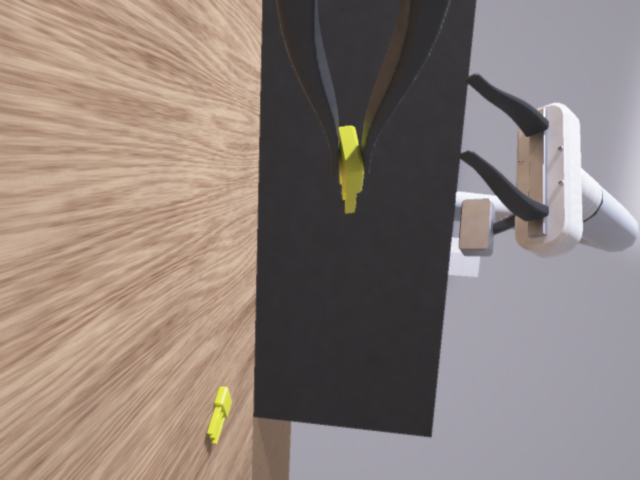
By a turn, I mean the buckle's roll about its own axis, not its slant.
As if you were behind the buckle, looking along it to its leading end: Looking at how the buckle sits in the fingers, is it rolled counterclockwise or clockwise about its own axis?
counterclockwise
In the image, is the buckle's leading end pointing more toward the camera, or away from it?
away
